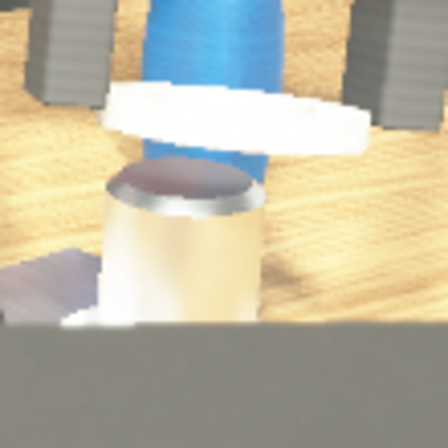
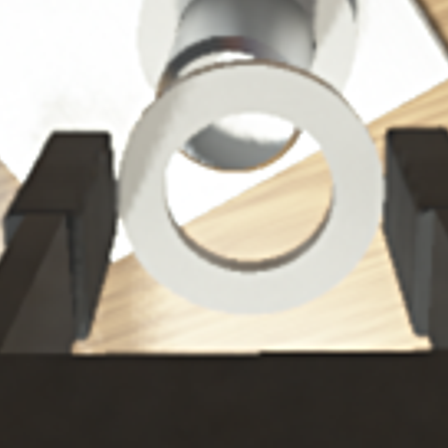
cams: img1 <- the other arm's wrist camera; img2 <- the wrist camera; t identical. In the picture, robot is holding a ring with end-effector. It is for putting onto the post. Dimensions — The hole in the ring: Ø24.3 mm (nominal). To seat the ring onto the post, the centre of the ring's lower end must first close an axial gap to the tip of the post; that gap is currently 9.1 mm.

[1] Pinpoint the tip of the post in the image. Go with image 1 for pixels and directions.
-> (185, 177)
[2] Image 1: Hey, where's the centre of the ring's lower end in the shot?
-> (227, 133)
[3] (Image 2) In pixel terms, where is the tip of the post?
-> (229, 113)
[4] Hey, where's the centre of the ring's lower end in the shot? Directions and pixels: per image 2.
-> (249, 185)
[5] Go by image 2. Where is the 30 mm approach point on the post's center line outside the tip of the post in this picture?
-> (207, 210)
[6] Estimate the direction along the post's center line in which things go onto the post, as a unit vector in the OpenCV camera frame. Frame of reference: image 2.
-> [0.08, -0.50, 0.86]
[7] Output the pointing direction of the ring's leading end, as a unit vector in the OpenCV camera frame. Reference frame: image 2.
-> [0.00, -0.36, 0.93]
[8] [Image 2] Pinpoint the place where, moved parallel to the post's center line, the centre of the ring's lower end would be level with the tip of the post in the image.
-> (254, 157)
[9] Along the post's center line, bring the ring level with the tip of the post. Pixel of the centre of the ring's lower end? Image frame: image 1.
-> (223, 193)
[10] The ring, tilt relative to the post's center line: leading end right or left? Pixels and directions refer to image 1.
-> Left
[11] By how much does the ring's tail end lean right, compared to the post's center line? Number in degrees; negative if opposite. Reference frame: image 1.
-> 2
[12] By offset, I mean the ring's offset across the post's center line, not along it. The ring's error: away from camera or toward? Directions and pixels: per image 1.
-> Toward the camera.
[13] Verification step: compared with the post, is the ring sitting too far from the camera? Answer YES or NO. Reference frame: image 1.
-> NO
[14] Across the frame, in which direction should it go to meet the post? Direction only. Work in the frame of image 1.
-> left
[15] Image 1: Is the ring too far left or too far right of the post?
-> right
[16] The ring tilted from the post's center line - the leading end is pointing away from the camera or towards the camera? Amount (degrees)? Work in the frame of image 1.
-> 10° towards
